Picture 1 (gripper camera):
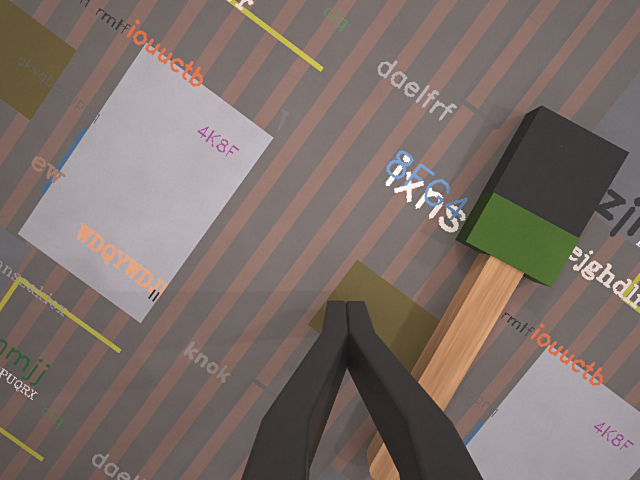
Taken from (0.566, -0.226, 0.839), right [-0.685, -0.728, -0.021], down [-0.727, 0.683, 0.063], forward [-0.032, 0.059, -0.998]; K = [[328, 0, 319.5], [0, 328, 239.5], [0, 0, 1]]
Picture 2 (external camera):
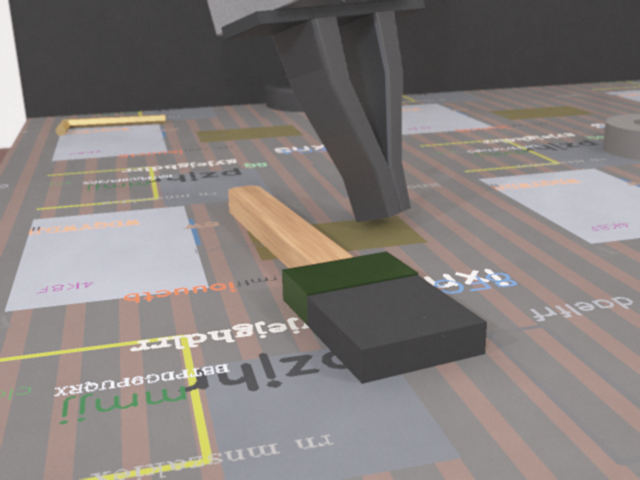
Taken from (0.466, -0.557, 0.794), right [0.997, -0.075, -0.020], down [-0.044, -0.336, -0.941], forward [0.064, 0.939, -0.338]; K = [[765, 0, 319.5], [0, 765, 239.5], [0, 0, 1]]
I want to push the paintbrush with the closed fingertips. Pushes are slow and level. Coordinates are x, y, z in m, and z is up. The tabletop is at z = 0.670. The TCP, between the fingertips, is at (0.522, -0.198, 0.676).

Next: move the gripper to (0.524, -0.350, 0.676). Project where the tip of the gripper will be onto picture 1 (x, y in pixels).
(578, 102)

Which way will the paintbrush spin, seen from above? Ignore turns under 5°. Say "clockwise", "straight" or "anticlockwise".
clockwise

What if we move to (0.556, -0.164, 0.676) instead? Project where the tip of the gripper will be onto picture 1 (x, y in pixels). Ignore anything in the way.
(251, 316)

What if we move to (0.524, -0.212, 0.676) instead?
(363, 299)

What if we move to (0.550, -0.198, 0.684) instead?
(306, 283)

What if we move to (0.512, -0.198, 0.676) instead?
(359, 334)
